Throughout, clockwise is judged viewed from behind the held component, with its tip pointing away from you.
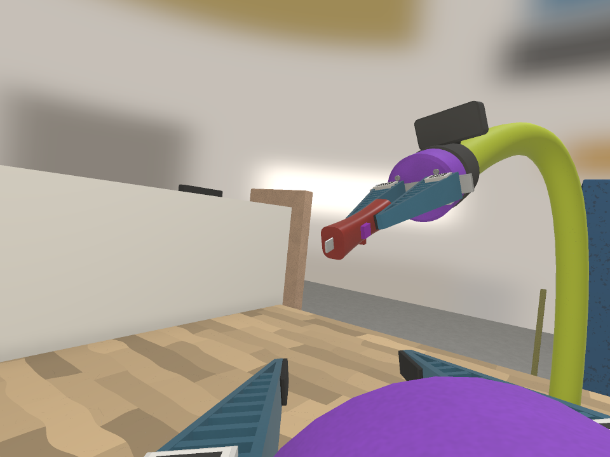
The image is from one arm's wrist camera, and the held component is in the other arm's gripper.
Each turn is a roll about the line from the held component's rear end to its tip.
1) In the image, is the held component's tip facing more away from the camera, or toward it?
Toward

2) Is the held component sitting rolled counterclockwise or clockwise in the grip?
Counterclockwise
